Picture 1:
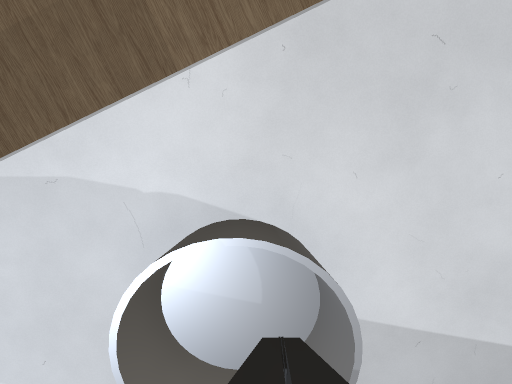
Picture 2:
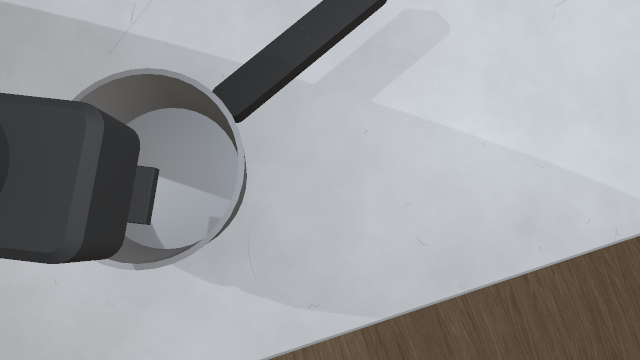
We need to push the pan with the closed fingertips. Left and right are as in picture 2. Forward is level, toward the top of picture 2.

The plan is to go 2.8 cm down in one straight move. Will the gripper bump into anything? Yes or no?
No
